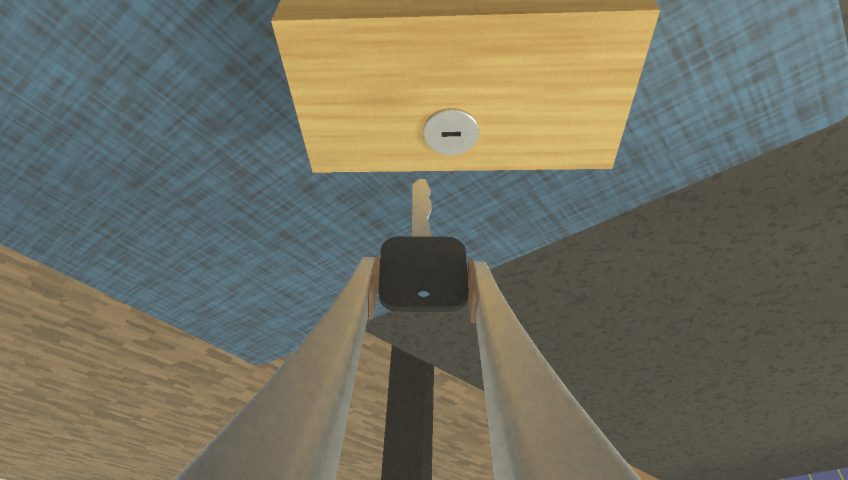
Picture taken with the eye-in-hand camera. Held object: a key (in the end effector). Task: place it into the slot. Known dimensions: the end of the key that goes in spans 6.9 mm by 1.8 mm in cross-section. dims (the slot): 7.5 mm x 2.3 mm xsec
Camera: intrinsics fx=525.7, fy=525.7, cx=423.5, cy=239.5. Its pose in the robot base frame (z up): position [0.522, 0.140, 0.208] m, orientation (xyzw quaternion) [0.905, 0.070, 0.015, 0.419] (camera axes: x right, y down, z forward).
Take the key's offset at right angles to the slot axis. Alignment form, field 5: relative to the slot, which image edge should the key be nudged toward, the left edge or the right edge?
Right edge
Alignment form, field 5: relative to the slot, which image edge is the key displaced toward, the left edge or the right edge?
Left edge
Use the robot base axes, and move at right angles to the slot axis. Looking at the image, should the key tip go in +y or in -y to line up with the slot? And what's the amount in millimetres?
+y, 0.8 mm
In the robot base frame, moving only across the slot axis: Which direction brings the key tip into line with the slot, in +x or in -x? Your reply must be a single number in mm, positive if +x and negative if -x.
10.3
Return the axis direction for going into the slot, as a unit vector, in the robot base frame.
[0.00, 0.00, -1.00]
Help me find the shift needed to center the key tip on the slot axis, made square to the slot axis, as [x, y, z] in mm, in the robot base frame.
[10.3, 0.8, 0.0]
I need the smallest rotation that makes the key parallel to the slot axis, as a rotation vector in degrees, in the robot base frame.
[0, -2, 0]
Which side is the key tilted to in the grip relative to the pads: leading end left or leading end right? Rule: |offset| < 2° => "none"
left
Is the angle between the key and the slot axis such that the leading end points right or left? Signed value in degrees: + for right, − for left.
-2
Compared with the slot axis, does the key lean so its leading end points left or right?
left
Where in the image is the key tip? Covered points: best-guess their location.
[422, 180]
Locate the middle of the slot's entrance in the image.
[451, 134]
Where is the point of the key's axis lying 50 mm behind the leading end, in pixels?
[423, 299]
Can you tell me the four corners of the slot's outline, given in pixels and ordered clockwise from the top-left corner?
[441, 131], [461, 131], [460, 136], [441, 136]
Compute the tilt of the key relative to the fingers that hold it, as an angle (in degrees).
25°
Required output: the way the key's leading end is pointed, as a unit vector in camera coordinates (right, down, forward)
[-0.01, -0.76, 0.65]
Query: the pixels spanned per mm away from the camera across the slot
2.1
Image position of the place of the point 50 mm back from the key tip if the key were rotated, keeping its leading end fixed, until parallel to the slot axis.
[416, 299]
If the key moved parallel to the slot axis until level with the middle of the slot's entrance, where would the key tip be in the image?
[424, 132]
